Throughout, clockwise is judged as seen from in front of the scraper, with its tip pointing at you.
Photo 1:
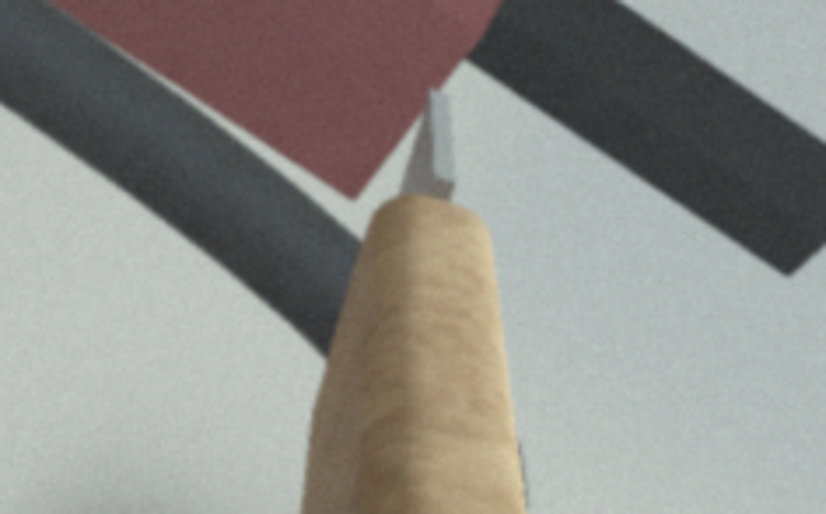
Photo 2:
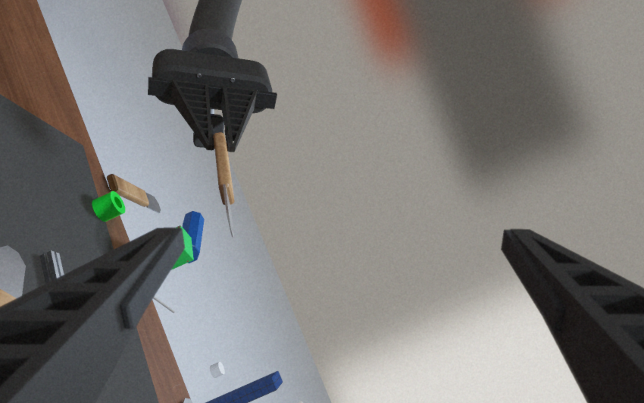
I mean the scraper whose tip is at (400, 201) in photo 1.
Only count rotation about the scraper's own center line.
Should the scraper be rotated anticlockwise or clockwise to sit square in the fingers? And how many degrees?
16.5° clockwise
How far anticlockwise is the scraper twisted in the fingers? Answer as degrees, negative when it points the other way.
16.5
